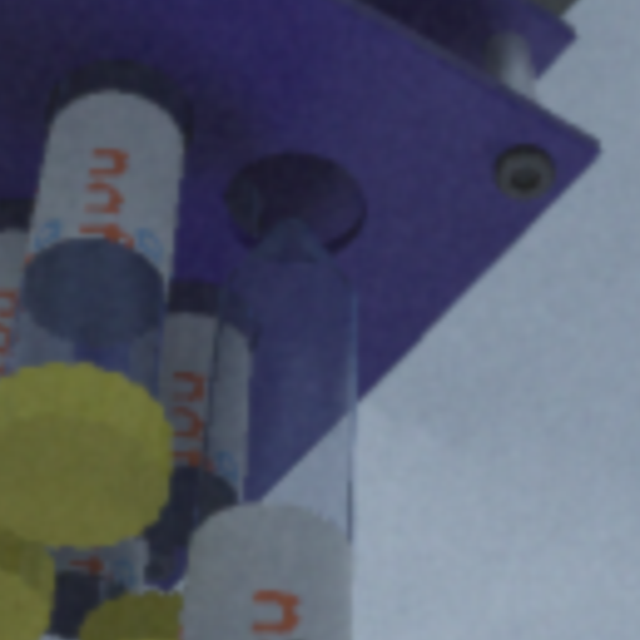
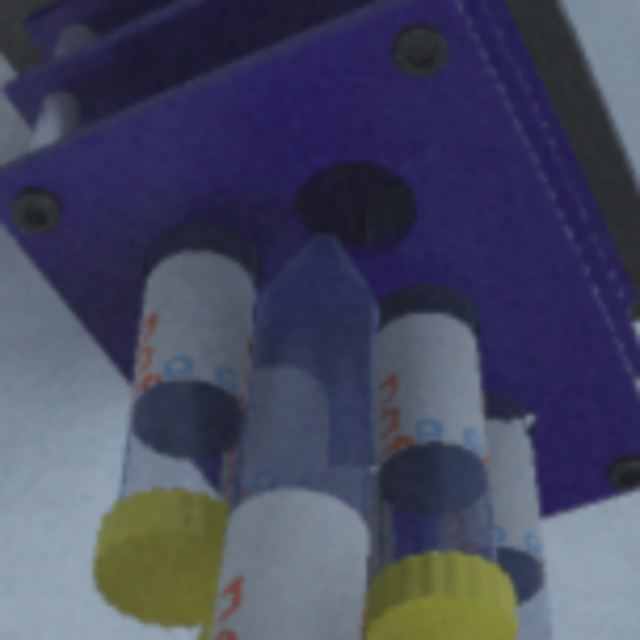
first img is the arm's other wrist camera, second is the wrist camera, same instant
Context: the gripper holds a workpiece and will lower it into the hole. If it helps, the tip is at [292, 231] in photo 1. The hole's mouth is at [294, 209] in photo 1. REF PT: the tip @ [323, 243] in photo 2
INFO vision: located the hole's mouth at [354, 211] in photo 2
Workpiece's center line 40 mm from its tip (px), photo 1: [271, 556]
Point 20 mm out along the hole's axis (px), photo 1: [291, 352]
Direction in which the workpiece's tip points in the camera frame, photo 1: [0.10, -0.66, 0.74]
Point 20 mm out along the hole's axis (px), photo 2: [357, 333]
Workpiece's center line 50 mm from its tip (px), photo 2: [288, 626]
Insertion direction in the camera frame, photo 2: [0.08, -0.70, 0.71]
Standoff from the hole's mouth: 8.1 mm
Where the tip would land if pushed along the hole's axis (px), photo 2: [323, 197]
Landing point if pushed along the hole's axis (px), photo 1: [293, 177]
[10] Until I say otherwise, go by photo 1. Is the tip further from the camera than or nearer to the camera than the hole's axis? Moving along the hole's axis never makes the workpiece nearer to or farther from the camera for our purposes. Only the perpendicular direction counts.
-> Nearer
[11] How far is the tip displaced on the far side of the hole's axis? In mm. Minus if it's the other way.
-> -4.0
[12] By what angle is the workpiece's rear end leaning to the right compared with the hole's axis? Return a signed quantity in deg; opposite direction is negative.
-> -1
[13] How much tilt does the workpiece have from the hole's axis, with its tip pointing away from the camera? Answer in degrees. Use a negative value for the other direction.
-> 3
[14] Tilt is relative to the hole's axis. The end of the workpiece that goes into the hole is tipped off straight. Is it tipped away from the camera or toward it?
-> away
